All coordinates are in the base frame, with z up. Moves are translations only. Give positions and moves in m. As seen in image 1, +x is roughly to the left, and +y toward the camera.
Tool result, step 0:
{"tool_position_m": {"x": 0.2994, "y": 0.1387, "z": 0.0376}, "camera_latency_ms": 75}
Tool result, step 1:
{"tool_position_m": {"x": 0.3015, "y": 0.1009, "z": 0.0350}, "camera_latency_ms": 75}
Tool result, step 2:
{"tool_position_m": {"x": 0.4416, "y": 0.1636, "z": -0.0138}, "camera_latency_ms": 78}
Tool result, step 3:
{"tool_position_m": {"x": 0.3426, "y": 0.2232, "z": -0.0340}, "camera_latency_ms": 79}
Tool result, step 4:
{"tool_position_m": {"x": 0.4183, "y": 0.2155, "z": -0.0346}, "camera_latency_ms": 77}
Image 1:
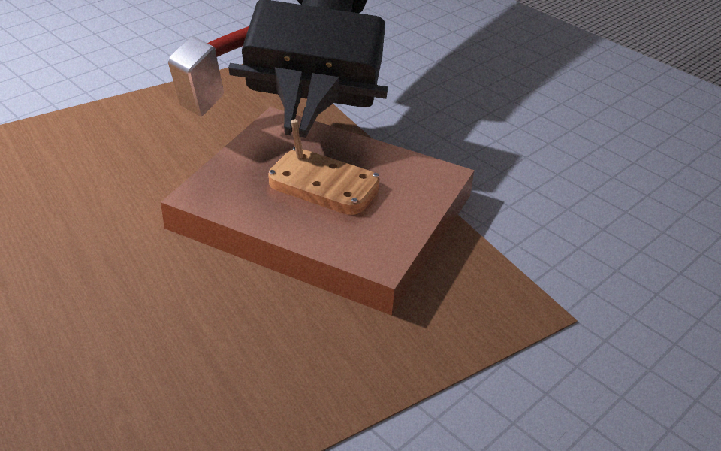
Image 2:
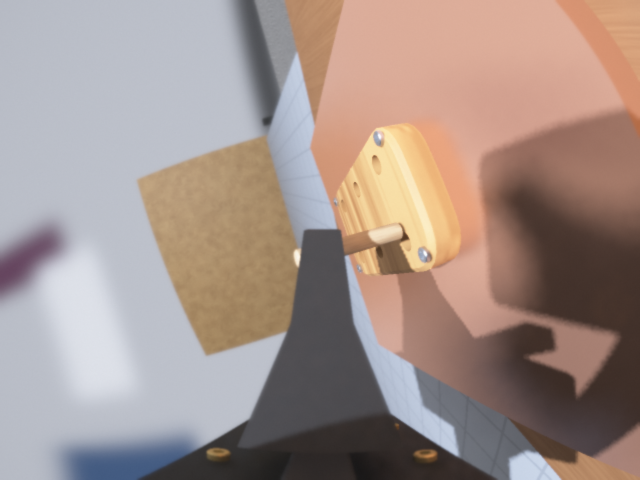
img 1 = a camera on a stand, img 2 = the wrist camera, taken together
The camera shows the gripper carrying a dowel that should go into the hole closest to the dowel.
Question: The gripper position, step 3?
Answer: {"x": 0.3426, "y": 0.2232, "z": -0.0340}
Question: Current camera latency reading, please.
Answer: 77 ms
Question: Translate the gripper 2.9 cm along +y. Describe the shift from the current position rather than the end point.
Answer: {"x": 0.0000, "y": 0.0290, "z": 0.0000}
